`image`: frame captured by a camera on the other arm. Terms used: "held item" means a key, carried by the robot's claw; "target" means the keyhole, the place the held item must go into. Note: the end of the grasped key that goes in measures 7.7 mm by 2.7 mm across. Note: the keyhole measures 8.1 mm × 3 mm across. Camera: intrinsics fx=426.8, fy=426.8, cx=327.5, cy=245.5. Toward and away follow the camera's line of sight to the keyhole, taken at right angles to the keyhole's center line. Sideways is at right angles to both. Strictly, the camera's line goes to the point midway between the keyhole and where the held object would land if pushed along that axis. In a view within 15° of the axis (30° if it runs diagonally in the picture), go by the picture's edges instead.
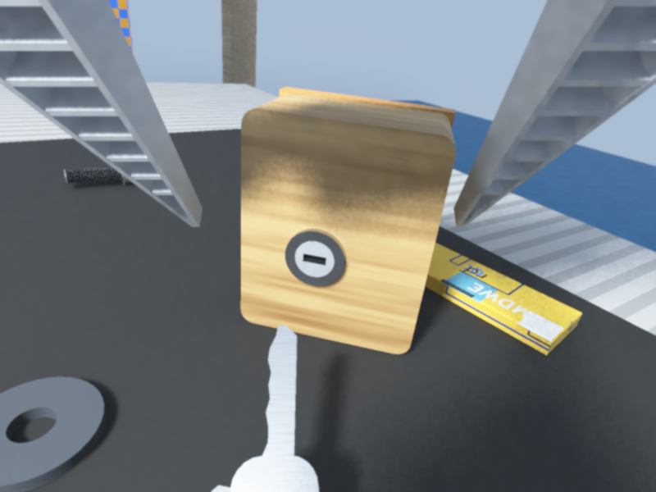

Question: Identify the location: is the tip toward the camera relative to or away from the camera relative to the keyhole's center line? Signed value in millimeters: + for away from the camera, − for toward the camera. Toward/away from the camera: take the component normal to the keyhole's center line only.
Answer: 2

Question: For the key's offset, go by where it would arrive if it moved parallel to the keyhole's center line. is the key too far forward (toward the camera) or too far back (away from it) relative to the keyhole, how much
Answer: too far back, 2 mm

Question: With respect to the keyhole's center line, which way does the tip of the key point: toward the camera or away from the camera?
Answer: Toward

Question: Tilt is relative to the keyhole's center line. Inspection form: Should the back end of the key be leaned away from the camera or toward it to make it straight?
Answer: The back end should be leaned 18° toward the camera.

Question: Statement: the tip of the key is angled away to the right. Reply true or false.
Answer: false

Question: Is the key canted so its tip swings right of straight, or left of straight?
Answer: Left
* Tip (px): (282, 328)
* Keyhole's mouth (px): (314, 259)
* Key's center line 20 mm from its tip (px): (279, 403)
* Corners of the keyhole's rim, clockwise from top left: (303, 253), (326, 257), (325, 265), (302, 261)
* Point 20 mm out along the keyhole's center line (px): (298, 290)
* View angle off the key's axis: 62°
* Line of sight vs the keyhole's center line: 31°
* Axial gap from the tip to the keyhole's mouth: 36 mm
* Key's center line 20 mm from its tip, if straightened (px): (256, 381)
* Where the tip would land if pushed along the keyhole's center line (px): (314, 264)
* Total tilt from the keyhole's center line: 28°
